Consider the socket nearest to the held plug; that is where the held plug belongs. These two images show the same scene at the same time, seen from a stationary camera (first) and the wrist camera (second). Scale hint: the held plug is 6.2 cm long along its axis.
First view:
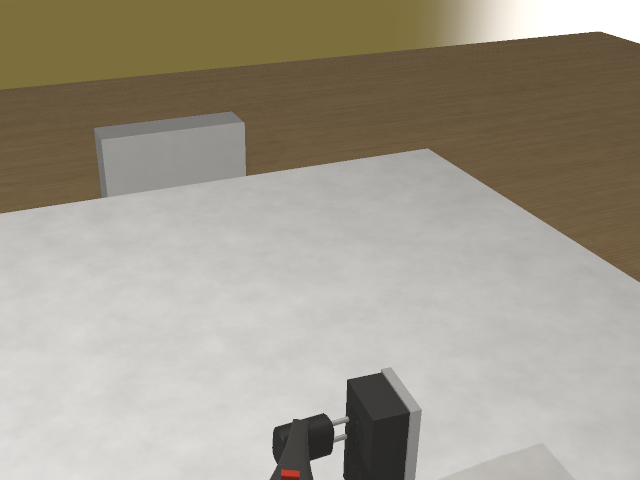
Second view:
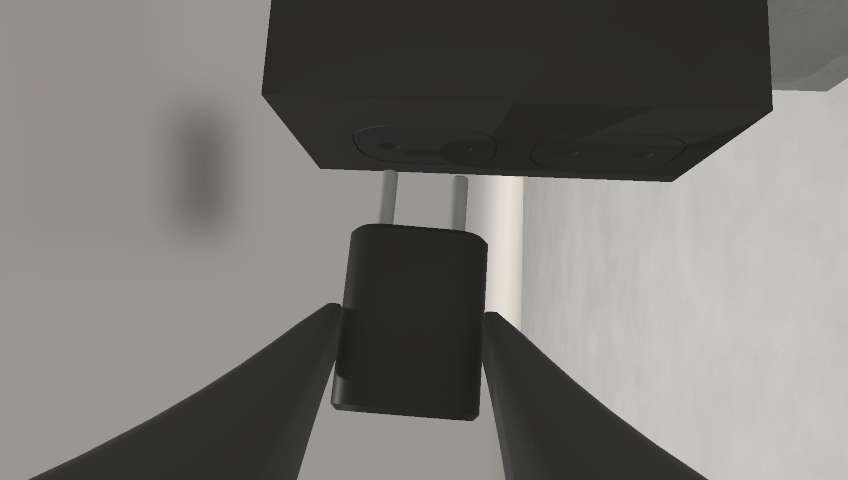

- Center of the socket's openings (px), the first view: x=356, y=429
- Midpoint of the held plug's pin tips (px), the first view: x=347, y=427
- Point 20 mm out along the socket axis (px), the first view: x=333, y=435
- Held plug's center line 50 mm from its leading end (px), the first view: x=292, y=444
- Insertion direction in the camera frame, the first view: [0.94, -0.14, 0.31]
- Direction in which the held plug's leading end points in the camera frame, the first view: [0.89, -0.17, 0.42]
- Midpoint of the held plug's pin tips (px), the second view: x=425, y=174
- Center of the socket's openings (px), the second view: x=425, y=147
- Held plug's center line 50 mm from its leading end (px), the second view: x=409, y=362
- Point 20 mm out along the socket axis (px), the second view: x=421, y=221
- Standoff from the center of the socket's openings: 6.0 mm
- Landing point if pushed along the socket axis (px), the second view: x=426, y=153
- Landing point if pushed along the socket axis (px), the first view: x=354, y=426
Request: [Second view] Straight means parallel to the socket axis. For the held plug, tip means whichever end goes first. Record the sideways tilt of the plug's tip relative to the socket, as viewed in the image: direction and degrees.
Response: Right, 2°
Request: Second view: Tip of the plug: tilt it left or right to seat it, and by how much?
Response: Left by 2°
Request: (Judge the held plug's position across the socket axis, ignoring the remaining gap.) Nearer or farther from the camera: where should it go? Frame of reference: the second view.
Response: nearer
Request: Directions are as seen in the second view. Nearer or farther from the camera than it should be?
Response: farther
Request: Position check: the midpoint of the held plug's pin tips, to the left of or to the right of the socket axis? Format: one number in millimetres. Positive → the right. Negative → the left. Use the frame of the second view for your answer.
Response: 0.4
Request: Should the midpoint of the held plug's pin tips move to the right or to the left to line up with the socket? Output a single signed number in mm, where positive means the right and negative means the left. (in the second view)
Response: -0.4
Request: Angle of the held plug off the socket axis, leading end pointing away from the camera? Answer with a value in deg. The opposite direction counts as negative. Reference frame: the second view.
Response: 7
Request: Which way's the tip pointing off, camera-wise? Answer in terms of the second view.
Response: Away from the camera.
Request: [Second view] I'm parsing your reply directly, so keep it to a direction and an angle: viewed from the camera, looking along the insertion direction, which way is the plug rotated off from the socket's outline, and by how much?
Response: clockwise 4°
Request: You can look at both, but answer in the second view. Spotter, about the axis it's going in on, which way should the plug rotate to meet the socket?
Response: Counterclockwise
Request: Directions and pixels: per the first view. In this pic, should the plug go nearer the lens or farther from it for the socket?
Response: Nearer
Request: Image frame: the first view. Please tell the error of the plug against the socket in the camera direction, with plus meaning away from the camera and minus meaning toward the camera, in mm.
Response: +3.7 mm
